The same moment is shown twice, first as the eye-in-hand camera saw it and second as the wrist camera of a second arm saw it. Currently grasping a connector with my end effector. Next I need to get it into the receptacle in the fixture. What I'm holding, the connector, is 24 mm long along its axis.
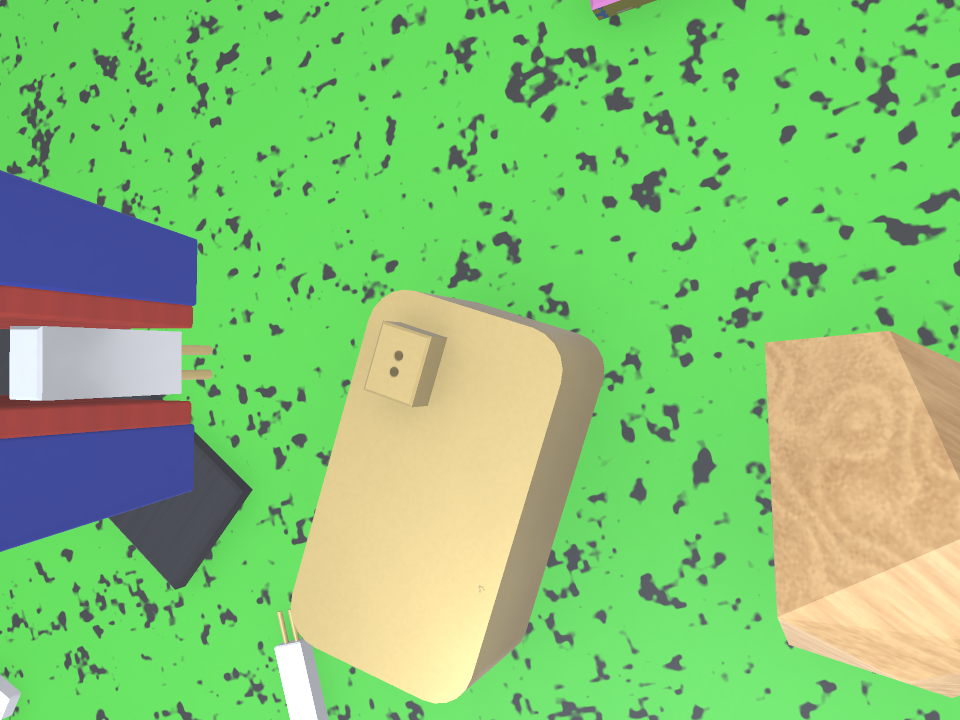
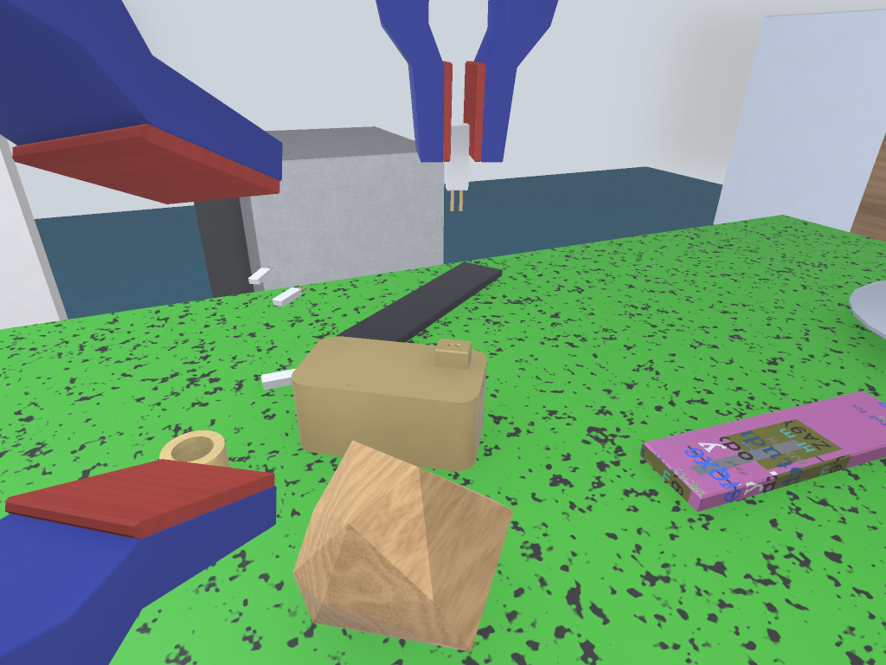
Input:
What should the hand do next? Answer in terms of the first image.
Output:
Roll the connector 17 degrees clockwise, as seen from its tail end. Then slide it straight in.
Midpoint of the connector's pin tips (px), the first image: [208, 362]
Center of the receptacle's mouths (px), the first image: [395, 363]
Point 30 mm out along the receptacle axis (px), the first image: [285, 362]
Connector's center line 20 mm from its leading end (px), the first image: [59, 363]
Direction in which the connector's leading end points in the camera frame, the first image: [0.37, 0.00, 0.93]
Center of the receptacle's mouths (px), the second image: [453, 345]
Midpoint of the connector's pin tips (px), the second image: [456, 210]
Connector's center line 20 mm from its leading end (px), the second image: [457, 138]
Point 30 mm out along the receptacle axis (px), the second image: [455, 258]
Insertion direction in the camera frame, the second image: [-0.01, 0.89, 0.46]
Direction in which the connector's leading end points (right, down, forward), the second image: [0.00, 0.89, 0.45]
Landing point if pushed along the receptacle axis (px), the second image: [453, 345]
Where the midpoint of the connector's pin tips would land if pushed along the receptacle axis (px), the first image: [396, 363]
